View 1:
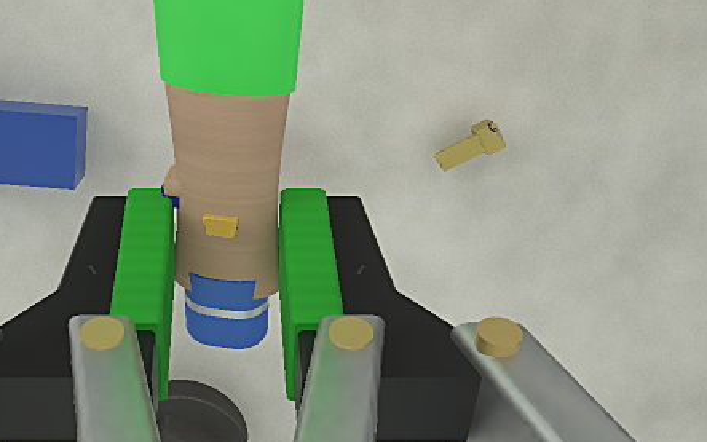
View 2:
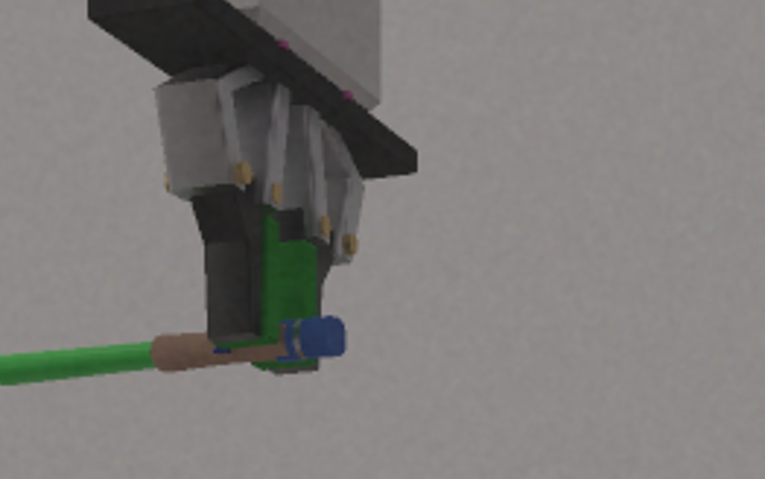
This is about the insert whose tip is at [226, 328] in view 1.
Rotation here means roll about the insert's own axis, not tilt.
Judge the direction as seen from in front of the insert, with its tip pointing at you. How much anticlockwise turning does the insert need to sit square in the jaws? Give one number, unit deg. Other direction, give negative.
-12

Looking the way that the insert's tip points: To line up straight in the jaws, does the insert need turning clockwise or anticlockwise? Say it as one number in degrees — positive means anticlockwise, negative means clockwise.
12

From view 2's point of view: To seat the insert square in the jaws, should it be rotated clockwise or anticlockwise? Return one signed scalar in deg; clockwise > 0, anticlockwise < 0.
12
